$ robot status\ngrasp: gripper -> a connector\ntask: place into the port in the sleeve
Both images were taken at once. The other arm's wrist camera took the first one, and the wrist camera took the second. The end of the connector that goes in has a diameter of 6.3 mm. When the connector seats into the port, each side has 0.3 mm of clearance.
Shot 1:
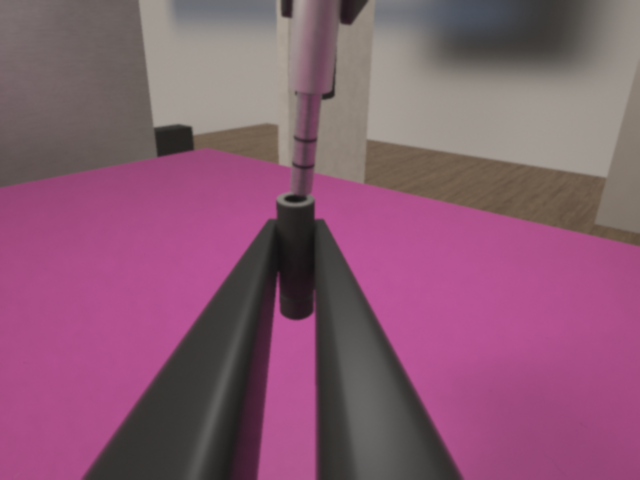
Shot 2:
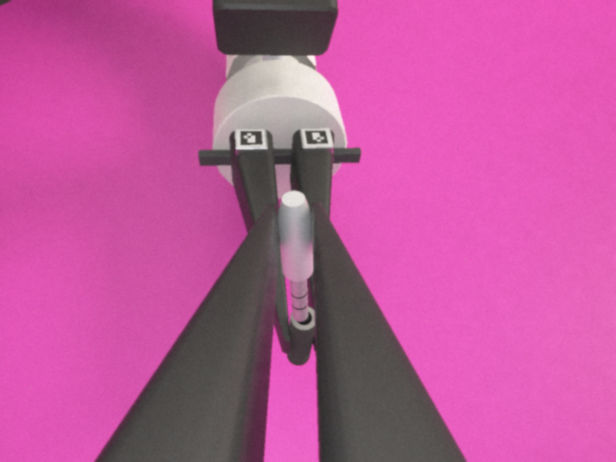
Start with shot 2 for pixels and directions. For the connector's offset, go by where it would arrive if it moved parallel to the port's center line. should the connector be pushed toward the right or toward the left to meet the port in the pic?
toward the right
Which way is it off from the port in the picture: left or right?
Left
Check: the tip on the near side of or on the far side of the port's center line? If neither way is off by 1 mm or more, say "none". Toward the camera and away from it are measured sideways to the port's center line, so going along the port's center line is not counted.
none
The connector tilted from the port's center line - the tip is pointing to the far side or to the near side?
Near side
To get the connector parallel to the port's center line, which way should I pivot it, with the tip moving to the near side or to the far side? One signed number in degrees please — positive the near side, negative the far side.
-6
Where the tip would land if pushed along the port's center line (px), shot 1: (300, 198)
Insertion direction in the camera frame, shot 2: [-0.06, 0.61, 0.79]
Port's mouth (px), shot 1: (295, 198)
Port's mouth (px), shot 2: (303, 317)
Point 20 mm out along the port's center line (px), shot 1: (294, 129)
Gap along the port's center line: 1.8 mm
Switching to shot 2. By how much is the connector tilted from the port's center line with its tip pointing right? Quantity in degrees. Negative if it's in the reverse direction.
6
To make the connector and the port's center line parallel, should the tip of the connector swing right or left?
Left
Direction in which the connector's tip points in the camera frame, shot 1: [-0.09, 0.82, 0.56]
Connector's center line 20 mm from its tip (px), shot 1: (306, 125)
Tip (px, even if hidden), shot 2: (300, 316)
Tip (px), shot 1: (300, 192)
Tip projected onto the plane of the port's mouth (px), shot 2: (300, 318)
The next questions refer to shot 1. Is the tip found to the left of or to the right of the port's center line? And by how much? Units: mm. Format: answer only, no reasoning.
Right, 1.5 mm
